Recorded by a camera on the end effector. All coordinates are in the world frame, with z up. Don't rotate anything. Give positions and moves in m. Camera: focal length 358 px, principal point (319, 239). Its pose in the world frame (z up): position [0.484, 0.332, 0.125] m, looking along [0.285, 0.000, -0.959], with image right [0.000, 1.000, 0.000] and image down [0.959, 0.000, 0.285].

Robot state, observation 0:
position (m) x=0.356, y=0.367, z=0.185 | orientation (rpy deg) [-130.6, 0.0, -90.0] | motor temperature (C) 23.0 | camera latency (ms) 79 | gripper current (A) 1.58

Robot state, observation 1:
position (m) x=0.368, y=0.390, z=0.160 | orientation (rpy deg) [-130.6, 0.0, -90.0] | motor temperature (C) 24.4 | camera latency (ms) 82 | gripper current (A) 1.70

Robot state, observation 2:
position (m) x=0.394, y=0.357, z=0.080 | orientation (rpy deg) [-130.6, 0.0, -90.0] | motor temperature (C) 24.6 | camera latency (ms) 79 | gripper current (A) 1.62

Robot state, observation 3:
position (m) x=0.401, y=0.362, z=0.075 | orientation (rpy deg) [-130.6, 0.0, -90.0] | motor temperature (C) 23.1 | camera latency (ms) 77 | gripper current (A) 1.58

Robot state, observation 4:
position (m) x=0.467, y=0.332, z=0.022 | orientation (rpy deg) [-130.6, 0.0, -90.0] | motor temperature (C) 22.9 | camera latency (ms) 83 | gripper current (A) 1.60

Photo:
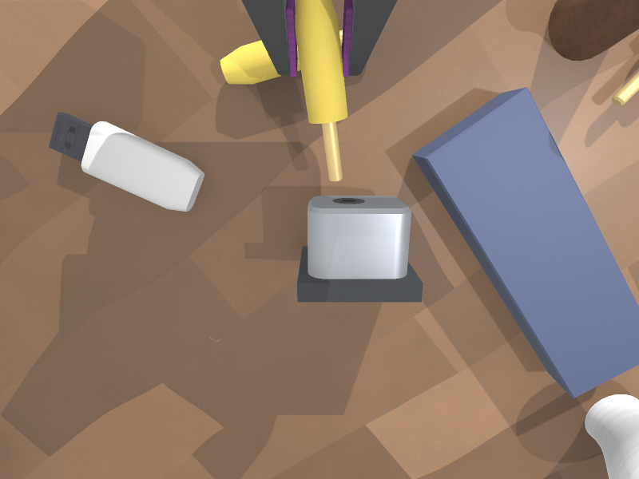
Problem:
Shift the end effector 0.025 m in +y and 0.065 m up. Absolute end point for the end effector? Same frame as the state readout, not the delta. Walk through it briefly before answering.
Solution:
Now at x=0.467, y=0.332, z=0.022
Move by x=0.000, y=0.025, z=0.065
x: 0.467 + 0.000 = 0.467
y: 0.332 + 0.025 = 0.357
z: 0.022 + 0.065 = 0.087
Final answer: x=0.467, y=0.357, z=0.087
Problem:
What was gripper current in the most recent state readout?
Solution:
1.60 A
